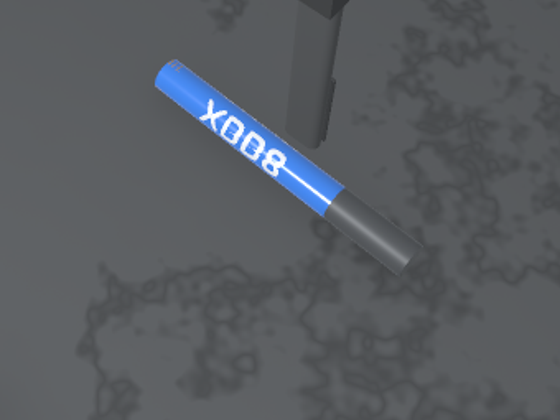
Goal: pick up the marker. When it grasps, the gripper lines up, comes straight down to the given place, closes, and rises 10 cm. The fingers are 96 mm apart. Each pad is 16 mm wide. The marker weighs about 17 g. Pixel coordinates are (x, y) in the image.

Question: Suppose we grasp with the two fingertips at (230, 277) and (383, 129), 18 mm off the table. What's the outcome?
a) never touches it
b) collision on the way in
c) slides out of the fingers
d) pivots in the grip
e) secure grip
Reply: a
